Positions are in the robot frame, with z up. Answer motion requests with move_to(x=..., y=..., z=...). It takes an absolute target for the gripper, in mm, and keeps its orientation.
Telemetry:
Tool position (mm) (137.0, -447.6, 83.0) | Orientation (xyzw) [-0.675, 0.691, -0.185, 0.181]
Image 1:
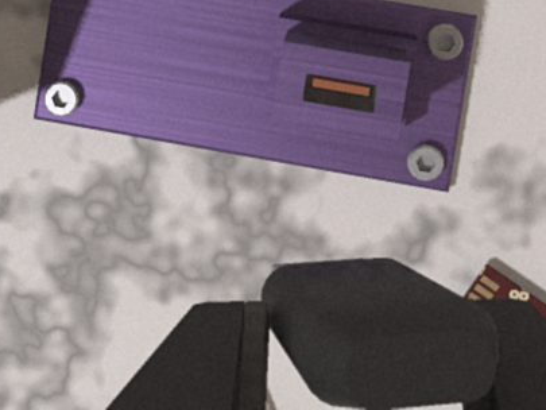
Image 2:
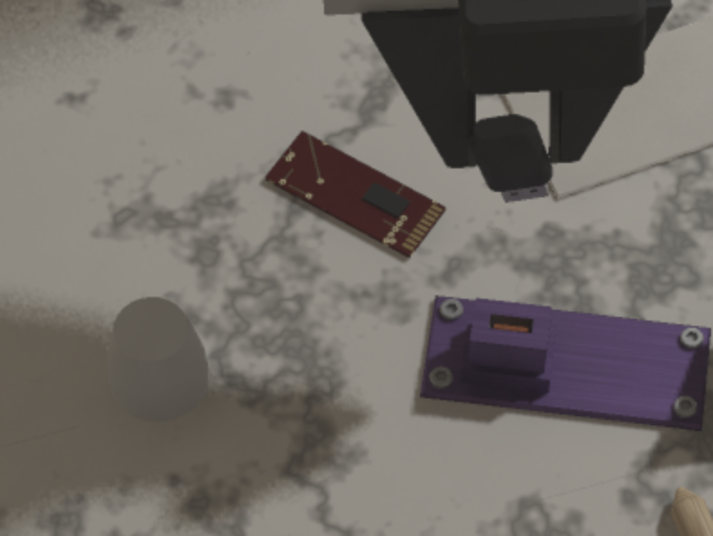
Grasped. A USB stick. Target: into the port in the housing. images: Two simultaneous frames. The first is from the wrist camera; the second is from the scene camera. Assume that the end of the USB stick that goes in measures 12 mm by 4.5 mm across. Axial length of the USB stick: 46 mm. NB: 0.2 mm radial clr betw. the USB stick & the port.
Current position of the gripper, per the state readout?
(137.0, -447.6, 83.0)
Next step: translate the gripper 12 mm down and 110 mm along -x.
move_to(x=27.0, y=-447.6, z=71.0)
